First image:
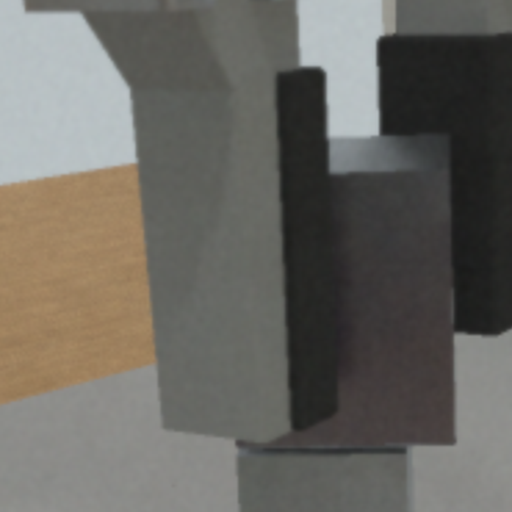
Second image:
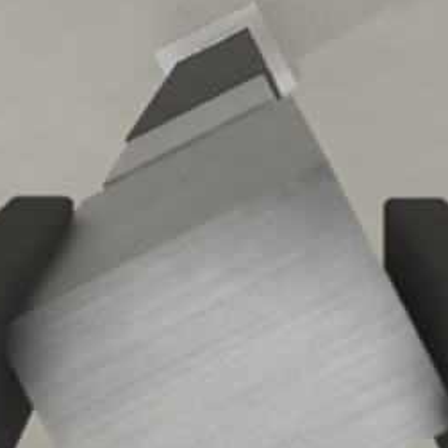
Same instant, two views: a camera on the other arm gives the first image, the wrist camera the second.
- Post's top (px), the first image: (328, 423)
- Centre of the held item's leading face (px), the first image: (352, 410)
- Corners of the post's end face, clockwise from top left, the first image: (259, 397), (410, 394), (406, 453), (236, 456)
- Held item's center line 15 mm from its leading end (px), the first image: (348, 279)
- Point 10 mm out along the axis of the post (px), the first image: (324, 336)
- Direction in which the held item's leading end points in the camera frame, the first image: [0.04, 0.98, 0.22]
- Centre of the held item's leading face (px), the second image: (229, 228)
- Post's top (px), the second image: (219, 204)
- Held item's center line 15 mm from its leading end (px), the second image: (228, 288)
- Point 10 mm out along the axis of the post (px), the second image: (217, 236)
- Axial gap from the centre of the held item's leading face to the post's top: 1 mm
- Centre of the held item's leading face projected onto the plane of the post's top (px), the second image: (229, 224)
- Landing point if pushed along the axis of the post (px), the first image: (353, 423)
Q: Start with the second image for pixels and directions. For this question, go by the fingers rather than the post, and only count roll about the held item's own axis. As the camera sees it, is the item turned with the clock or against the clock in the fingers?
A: against
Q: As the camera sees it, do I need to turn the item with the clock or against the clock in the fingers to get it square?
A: with
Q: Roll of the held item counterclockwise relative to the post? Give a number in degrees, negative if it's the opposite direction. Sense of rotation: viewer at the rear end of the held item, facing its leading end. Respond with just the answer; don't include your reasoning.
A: 0
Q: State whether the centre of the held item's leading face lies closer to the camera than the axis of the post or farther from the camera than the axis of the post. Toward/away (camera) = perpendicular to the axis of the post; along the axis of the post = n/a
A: Farther
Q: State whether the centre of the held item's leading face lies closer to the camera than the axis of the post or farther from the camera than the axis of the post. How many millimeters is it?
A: 2 mm farther
